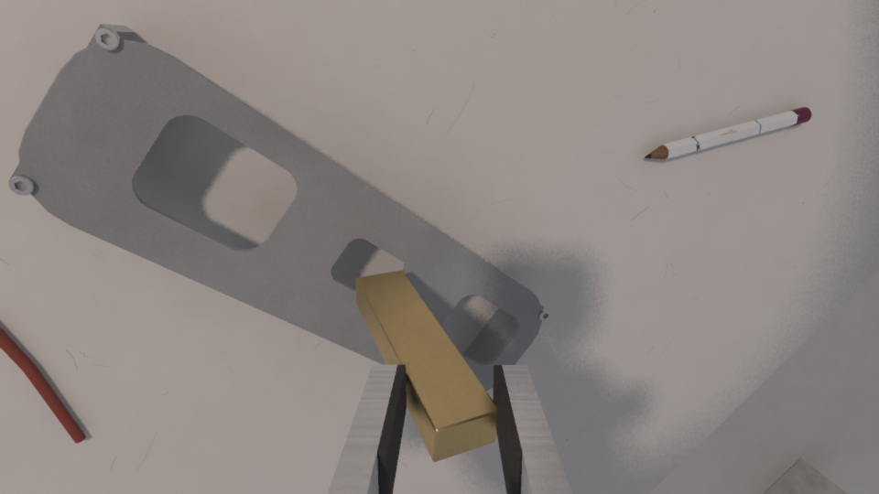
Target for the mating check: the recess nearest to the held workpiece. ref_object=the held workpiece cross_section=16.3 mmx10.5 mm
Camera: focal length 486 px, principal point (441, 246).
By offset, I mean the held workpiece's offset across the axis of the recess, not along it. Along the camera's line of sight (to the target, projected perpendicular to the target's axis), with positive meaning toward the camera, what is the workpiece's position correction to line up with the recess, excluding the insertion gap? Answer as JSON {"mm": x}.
{"mm": 1.1}

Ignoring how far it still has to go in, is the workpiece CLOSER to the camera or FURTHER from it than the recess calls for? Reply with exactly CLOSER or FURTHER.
FURTHER

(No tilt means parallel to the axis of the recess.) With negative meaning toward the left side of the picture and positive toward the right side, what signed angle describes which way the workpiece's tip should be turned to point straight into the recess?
+3°

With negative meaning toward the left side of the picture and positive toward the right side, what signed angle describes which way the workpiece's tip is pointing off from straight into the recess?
-3°

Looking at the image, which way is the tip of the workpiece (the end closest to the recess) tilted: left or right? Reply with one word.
left

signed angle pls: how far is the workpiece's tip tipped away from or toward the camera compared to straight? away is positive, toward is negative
-6°

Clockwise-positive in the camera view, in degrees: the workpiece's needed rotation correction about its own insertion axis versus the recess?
37°

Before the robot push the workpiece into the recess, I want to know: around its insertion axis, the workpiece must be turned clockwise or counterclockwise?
Clockwise

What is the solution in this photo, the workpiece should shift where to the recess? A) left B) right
A

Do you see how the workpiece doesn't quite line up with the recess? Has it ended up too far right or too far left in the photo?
It's ended up too far right.

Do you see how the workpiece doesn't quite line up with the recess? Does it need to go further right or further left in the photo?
It needs to go further left.
